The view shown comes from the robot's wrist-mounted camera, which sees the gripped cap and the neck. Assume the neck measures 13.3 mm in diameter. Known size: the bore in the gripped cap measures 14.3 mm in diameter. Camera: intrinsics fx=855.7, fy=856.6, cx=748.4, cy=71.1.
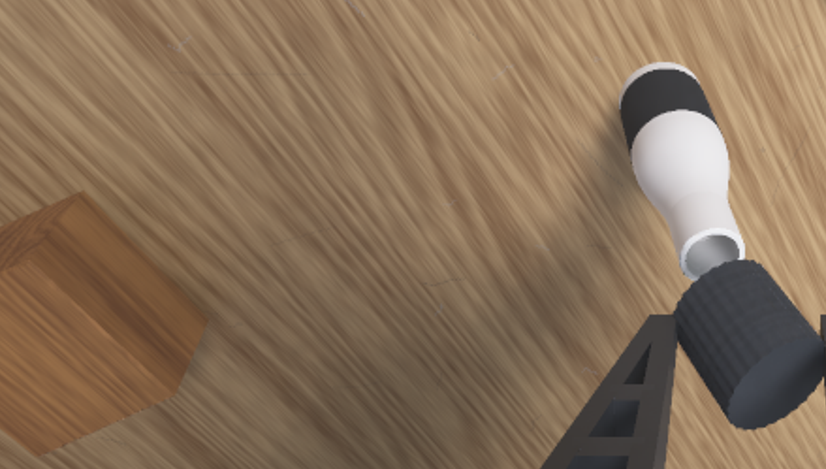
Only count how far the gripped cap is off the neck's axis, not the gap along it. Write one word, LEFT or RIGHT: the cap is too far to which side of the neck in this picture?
LEFT
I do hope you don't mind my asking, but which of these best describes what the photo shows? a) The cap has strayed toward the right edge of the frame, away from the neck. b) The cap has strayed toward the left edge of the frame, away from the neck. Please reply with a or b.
b
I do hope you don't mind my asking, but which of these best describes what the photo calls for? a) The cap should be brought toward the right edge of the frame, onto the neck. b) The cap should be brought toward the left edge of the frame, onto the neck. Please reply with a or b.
a
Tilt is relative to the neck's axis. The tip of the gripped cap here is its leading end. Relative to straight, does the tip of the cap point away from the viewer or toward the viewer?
toward
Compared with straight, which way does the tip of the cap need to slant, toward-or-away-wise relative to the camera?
Away from the camera
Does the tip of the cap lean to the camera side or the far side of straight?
It leans to the camera side, by 11°.
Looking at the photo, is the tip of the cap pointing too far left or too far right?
It's pointing too far left.
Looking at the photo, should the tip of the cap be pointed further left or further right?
It should be pointed further right.
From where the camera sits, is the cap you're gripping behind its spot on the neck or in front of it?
In front
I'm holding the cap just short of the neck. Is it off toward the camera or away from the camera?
It's off toward the camera.
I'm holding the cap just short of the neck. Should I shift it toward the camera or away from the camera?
I should shift it away from the camera.
